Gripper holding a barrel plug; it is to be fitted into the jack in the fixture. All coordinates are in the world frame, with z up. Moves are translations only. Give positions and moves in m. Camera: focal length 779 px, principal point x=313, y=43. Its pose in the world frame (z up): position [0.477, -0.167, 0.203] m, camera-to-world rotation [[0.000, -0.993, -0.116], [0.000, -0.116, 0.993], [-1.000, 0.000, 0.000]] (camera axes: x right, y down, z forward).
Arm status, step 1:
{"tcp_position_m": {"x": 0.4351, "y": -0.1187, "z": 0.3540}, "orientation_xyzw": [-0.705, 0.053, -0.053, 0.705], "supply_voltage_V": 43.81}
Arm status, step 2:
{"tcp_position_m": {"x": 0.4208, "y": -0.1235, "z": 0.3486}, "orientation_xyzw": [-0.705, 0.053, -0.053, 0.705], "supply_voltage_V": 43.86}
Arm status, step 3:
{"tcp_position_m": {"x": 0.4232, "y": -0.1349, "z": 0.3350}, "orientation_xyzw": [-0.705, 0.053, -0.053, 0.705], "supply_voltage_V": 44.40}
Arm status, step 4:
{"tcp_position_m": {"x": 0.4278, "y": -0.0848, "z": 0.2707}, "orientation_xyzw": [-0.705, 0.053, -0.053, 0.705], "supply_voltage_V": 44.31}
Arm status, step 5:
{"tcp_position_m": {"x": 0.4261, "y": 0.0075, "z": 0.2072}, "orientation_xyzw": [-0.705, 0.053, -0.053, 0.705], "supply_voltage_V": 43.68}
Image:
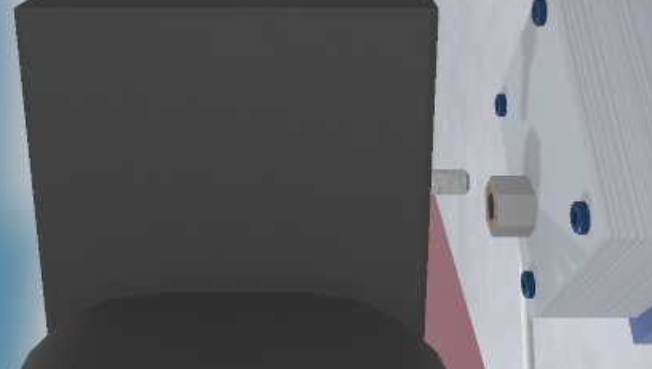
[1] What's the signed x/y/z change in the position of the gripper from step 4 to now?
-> {"x": -0.0017, "y": 0.0923, "z": -0.0635}
